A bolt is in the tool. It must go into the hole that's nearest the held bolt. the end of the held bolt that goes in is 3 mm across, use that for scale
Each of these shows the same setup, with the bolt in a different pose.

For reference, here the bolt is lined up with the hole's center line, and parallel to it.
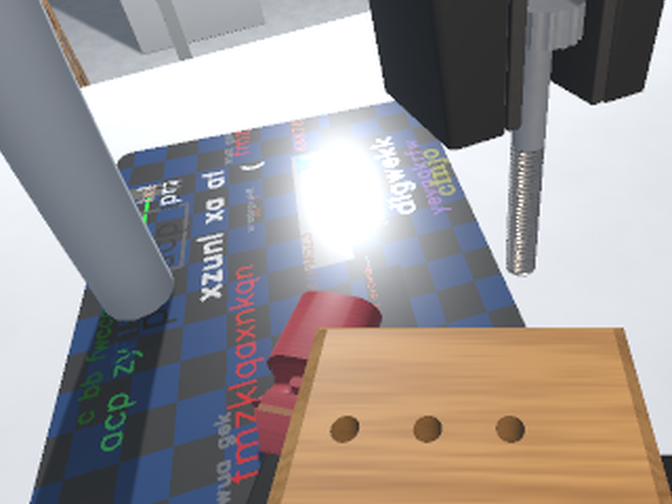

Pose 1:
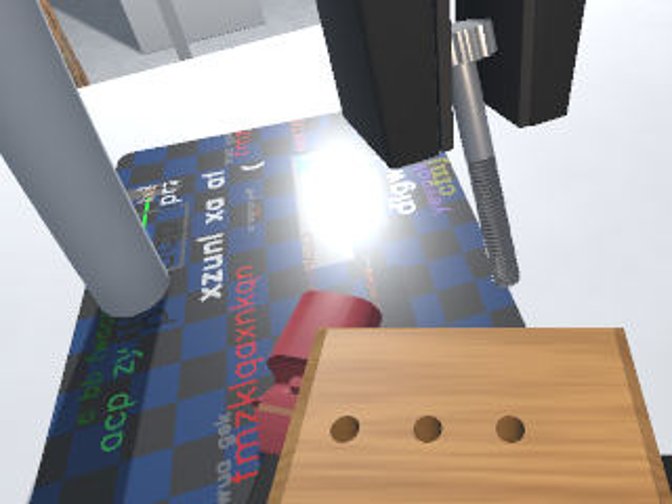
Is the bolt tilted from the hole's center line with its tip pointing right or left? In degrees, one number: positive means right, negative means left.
13.1
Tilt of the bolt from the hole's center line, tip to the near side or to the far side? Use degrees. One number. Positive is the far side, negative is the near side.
-11.4
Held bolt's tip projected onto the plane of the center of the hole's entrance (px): (500, 412)
